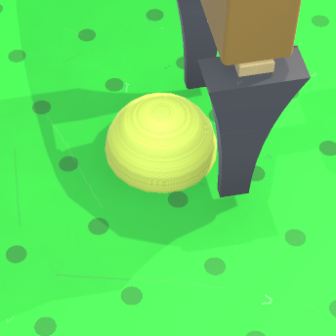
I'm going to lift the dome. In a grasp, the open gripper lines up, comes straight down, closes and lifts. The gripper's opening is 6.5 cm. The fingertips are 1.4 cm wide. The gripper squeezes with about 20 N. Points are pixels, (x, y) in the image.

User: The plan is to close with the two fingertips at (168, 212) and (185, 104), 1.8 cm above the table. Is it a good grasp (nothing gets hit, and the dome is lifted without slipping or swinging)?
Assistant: No.
